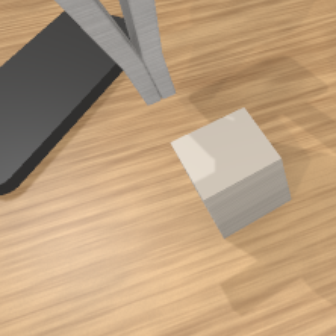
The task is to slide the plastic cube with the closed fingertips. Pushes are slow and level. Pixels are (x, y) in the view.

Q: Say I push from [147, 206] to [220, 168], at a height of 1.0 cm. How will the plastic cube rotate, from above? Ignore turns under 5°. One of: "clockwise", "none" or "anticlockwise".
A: clockwise
